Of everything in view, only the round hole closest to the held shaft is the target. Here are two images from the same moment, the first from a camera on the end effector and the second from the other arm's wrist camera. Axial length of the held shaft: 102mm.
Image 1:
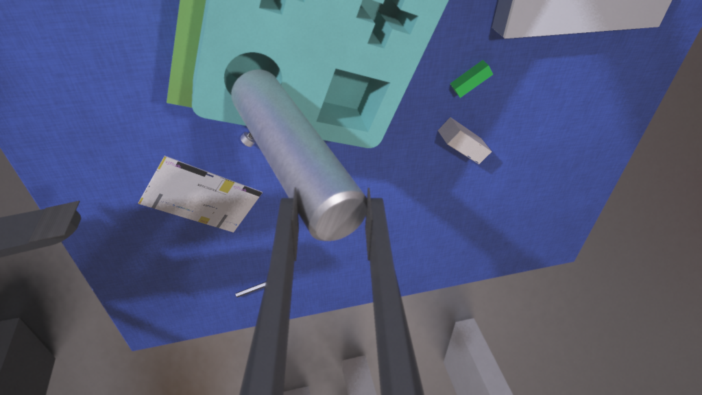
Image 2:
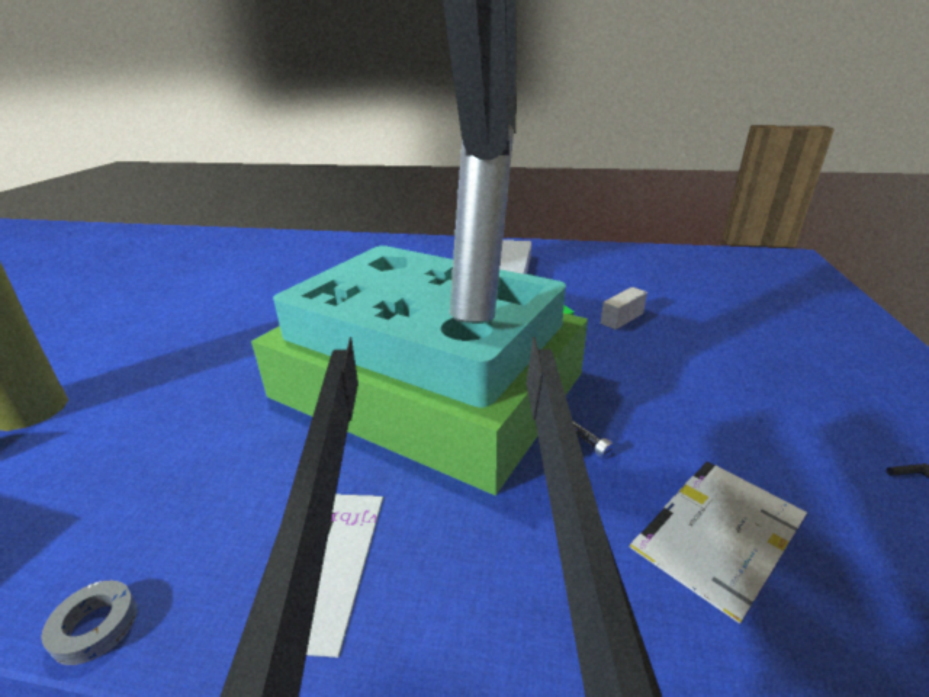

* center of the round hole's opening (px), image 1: (253, 79)
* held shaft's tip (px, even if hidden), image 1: (254, 90)
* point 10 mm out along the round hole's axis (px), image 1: (255, 88)
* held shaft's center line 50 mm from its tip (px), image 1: (290, 144)
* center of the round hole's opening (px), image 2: (466, 327)
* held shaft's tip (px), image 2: (471, 318)
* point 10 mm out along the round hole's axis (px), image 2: (466, 312)
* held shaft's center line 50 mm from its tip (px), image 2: (479, 229)
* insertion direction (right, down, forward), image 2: [0.02, 0.86, 0.52]
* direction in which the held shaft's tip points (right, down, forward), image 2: [-0.08, 0.95, 0.30]
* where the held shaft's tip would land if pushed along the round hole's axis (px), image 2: (472, 328)
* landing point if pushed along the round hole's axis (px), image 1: (253, 85)

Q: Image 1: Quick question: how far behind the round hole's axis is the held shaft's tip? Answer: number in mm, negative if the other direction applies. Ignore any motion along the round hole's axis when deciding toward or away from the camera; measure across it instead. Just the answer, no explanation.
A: 3.2

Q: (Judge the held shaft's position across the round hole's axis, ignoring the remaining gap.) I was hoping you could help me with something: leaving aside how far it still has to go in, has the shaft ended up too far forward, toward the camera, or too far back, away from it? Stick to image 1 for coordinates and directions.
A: back

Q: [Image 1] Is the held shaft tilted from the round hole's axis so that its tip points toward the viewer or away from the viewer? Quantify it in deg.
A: toward, 4°

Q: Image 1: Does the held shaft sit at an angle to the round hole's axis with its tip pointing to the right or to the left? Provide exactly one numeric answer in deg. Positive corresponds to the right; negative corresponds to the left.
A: -14

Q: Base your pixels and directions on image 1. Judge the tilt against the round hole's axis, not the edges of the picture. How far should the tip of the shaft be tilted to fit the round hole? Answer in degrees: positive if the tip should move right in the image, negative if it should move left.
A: +14°

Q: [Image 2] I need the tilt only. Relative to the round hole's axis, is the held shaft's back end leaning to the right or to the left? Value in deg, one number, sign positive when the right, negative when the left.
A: 6

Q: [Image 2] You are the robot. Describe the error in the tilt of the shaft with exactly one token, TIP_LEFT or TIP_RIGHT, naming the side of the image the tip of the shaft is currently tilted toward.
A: TIP_LEFT
